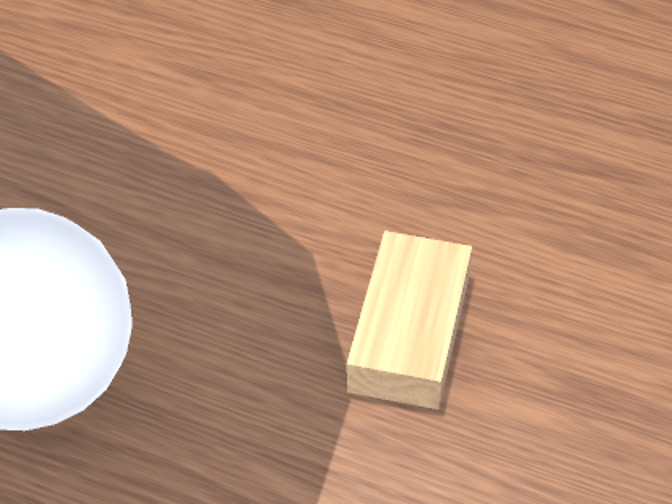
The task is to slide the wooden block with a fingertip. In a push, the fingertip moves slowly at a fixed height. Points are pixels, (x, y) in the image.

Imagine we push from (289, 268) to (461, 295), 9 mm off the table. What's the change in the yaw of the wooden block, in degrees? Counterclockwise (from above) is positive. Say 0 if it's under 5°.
-55
